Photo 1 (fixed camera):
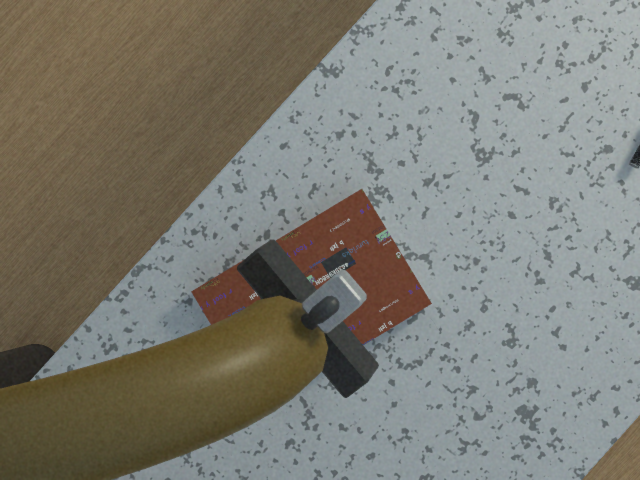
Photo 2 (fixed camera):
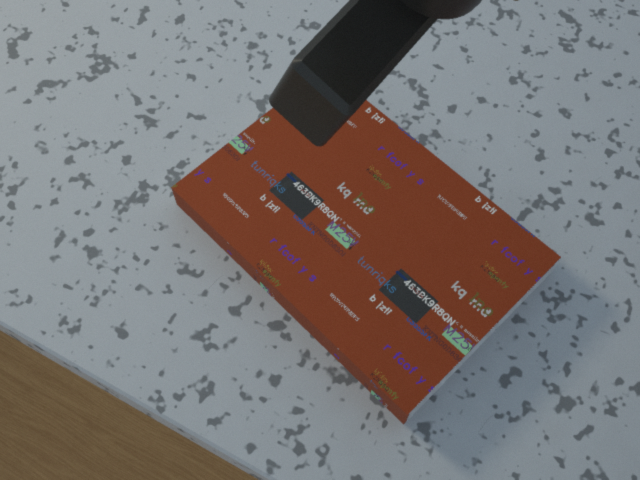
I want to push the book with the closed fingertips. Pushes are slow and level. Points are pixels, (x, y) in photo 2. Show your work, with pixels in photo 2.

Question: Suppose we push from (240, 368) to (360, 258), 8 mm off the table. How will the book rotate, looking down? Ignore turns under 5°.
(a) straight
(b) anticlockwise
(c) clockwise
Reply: Center of mass: (360, 229)
Looking along the push, its line passes 13 mm right of the center of mass.
Pushing on the right turns it counterclockwise.
Answer: b
